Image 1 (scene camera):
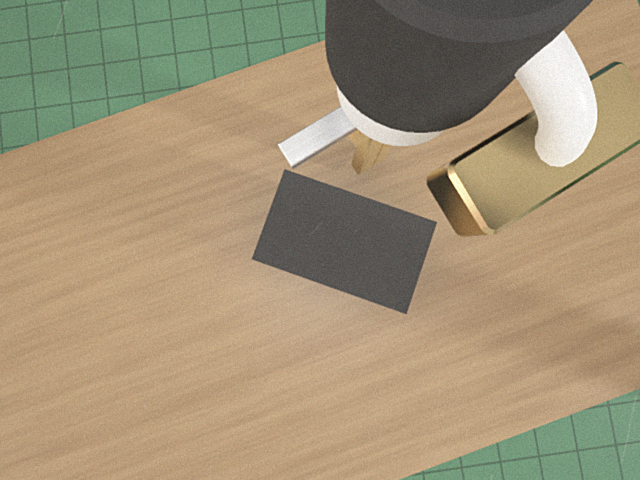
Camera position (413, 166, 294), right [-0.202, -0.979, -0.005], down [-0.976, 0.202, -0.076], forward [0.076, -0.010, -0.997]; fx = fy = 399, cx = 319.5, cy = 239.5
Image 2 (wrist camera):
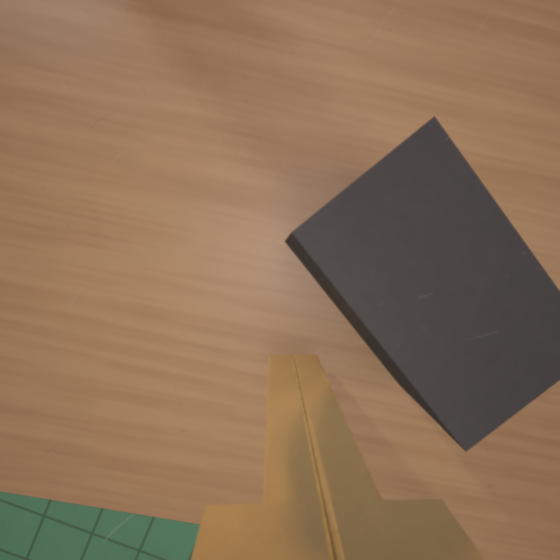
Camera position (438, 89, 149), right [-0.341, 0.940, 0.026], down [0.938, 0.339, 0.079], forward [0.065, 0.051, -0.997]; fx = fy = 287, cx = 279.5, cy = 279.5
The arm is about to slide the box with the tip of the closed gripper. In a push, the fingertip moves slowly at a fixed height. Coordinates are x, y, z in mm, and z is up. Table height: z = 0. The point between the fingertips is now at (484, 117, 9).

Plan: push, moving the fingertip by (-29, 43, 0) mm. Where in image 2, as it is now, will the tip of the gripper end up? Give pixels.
(393, 337)

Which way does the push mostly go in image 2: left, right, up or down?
right

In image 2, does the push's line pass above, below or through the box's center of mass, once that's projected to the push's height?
Below it

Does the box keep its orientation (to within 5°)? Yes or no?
No
